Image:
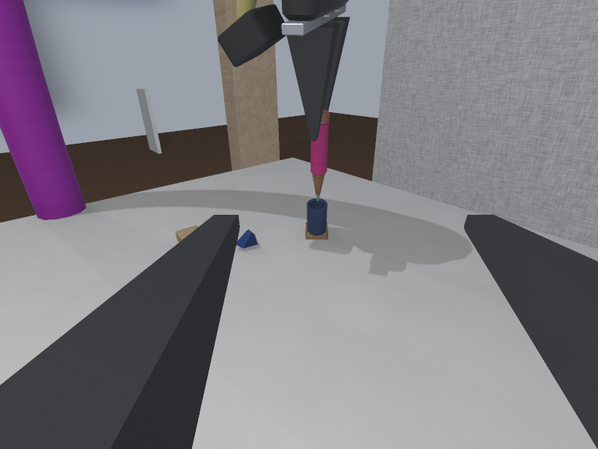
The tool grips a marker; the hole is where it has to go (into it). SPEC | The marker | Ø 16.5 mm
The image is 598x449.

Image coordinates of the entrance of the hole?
[317, 204]
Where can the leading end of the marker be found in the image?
[317, 200]
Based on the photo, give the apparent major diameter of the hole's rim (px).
16
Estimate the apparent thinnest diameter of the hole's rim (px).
9
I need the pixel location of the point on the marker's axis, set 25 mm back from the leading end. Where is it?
[318, 180]
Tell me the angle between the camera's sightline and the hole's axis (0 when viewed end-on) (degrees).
54
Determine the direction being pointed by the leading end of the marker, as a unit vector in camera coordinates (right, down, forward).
[0.01, 0.79, 0.61]
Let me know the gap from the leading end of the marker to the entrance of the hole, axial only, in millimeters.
3.9
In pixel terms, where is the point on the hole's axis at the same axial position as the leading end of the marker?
[317, 201]
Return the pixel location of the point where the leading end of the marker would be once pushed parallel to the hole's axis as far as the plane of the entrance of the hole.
[317, 203]
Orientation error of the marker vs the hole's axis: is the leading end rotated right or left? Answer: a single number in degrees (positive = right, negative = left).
-1
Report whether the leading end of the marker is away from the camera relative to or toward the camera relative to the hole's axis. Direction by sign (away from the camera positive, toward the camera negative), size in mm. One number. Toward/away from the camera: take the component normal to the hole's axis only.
0.5
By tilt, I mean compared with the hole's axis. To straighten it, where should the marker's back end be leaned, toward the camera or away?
It should be leaned toward the camera.
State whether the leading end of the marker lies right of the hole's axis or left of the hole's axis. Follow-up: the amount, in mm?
0.6 mm right
